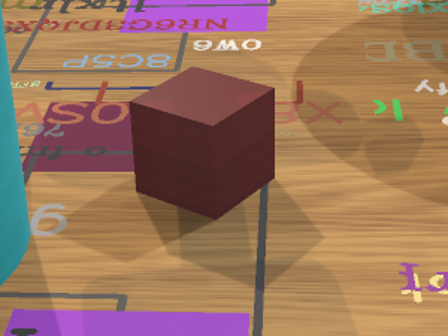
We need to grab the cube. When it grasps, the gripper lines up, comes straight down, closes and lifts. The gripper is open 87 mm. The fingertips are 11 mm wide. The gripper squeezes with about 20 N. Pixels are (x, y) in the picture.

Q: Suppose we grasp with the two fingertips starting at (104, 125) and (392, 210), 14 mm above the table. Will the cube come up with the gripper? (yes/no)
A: yes
